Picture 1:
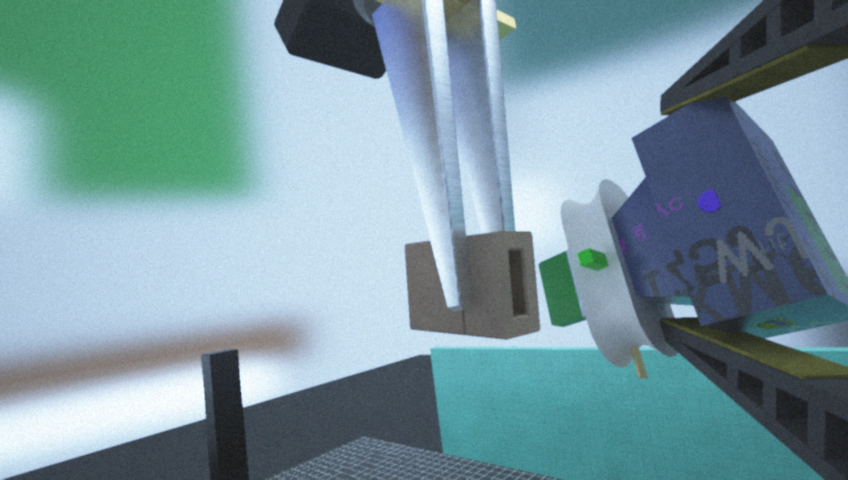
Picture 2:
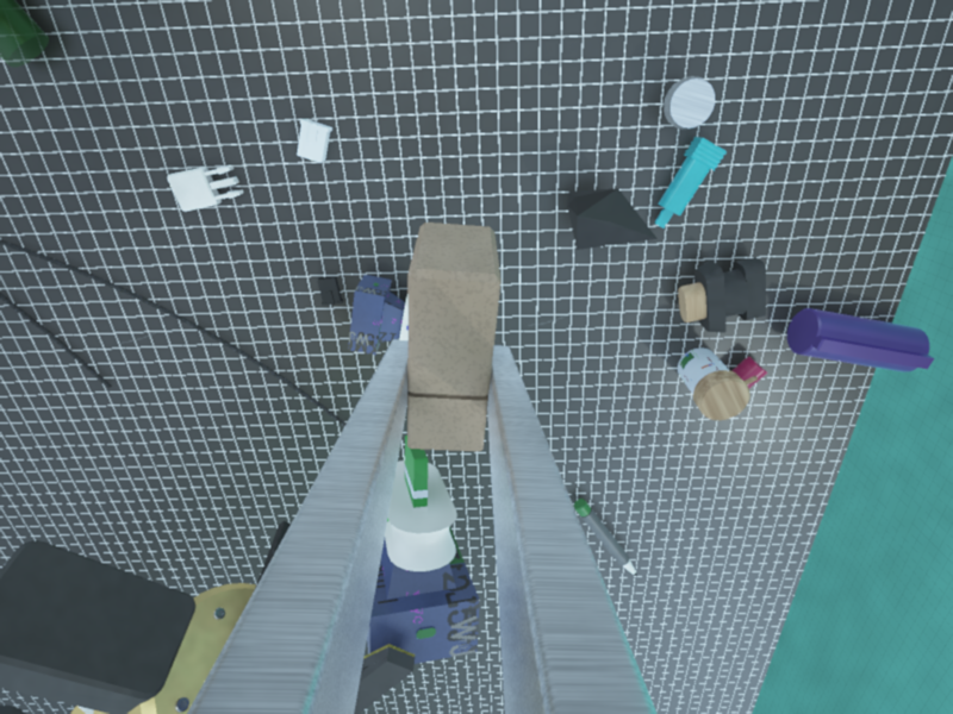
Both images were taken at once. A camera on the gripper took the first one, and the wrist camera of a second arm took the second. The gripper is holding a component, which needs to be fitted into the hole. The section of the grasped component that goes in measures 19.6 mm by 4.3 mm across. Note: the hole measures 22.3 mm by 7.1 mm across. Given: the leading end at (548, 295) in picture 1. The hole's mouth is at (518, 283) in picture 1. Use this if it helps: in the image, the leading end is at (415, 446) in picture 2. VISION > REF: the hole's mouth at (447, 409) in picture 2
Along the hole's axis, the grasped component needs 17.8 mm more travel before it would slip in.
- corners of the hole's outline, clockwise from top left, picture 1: (509, 250), (522, 250), (527, 314), (514, 317)
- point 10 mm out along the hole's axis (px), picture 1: (543, 282)
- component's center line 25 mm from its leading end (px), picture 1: (627, 264)
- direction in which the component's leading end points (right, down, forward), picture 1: [-0.61, 0.40, 0.68]
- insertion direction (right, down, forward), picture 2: [0.08, -0.85, -0.52]
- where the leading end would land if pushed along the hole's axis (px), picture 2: (416, 401)
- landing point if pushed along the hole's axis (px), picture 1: (501, 294)
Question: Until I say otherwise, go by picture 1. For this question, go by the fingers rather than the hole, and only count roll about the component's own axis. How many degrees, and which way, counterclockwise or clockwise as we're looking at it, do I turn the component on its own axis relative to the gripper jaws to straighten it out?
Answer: 16 degrees counterclockwise
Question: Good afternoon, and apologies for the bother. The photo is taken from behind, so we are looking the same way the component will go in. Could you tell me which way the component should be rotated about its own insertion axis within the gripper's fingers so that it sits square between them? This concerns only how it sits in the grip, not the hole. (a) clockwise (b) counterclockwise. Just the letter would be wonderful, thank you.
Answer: b
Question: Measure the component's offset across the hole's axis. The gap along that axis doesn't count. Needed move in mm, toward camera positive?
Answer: -9.0 mm
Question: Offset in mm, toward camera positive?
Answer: 9.0 mm
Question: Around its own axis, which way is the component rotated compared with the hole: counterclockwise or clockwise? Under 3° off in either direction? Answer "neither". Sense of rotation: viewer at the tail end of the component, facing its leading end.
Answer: clockwise
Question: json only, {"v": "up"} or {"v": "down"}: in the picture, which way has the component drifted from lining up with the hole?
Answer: {"v": "down"}
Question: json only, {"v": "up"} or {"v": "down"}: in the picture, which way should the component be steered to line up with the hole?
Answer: {"v": "up"}
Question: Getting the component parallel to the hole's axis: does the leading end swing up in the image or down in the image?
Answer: up
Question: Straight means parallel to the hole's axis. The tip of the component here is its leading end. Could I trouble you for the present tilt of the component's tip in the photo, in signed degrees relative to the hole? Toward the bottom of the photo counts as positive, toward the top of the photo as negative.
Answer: +18°
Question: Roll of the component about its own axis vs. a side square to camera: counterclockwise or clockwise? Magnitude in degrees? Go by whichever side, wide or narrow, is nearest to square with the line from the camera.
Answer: 20° clockwise
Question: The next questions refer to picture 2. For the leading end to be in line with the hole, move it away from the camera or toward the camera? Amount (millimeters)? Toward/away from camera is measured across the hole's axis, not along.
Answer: 3.4 mm toward
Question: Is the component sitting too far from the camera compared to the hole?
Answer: Yes
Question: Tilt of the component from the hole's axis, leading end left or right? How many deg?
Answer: 1° left
